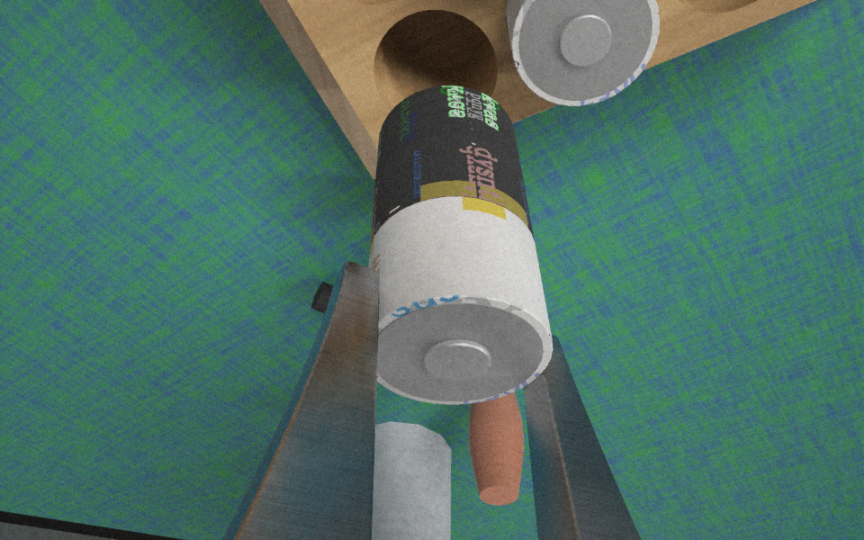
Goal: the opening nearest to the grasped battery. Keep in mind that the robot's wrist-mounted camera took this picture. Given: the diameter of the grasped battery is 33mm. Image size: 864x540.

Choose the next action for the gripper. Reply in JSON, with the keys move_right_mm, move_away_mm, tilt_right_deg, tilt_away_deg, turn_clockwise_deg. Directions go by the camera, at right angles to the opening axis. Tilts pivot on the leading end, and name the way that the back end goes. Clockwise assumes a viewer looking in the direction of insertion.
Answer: {"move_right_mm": -3.8, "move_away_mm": -5.7, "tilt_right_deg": -3, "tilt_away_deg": -6, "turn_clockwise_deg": 0}
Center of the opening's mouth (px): (435, 73)
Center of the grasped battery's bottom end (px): (446, 146)
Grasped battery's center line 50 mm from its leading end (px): (454, 308)
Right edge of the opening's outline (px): (497, 76)
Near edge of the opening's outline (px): (438, 9)
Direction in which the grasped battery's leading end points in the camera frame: [-0.01, -0.74, 0.67]
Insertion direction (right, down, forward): [0.03, -0.67, 0.75]
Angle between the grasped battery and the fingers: 0°
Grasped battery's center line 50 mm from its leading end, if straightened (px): (442, 288)
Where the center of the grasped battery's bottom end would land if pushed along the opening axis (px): (448, 94)
